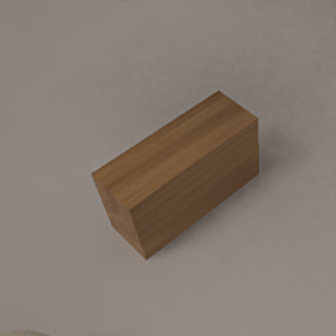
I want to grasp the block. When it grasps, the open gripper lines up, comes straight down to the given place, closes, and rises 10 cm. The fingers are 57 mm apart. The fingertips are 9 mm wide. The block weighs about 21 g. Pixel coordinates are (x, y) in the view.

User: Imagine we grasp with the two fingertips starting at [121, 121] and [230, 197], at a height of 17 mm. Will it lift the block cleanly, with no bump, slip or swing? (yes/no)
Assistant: yes
